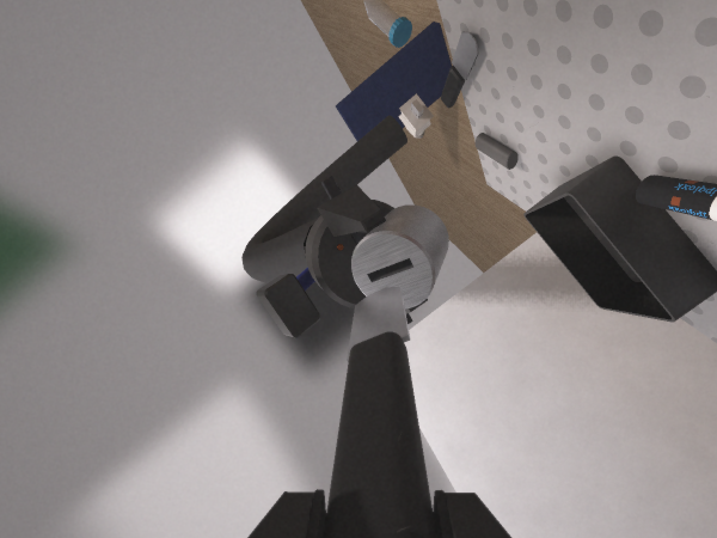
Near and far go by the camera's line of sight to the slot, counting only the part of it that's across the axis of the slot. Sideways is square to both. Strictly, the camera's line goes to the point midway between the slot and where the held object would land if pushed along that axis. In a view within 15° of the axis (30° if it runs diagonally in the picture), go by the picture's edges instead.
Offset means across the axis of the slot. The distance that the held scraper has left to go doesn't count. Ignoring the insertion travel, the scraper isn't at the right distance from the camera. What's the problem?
It's too far from the camera.
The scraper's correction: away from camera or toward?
Toward the camera.
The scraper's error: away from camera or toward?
Away from the camera.
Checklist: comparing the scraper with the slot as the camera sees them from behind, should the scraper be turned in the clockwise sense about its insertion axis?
No
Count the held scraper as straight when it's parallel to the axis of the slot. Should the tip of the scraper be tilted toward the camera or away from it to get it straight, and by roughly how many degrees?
Toward the camera, 18.4°
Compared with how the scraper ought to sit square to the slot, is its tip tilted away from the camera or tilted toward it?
Away from the camera
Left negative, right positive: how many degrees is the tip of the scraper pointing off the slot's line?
-11.6°
